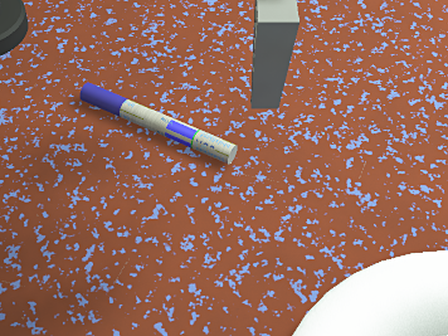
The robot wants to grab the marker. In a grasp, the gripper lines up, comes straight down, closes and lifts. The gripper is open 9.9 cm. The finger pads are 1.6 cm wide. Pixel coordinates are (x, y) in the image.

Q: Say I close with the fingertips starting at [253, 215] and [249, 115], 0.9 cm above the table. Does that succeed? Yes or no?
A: No
